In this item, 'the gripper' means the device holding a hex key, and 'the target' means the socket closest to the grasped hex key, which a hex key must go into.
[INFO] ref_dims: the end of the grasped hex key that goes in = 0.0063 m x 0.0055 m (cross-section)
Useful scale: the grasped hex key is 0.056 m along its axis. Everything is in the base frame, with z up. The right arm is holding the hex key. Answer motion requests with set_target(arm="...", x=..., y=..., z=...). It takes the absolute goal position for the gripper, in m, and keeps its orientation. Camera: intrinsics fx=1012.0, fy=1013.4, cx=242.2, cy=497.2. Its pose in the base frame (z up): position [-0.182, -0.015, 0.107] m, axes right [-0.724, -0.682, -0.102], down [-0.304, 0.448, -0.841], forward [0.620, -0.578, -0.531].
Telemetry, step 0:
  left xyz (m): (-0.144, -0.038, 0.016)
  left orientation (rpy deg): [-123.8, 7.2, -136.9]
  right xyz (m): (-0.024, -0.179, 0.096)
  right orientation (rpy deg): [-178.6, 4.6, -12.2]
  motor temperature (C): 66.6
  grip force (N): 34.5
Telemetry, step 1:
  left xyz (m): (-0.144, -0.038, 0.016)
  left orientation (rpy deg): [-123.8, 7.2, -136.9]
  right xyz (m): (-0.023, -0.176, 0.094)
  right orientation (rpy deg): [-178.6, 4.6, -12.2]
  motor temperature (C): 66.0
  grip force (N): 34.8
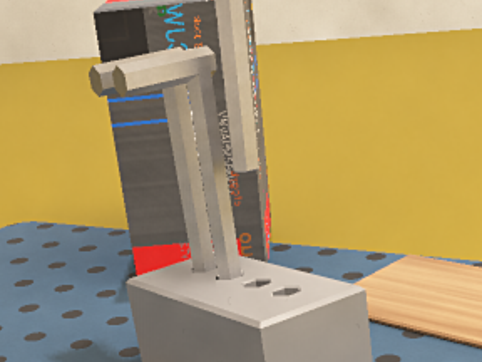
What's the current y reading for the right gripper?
-0.176 m
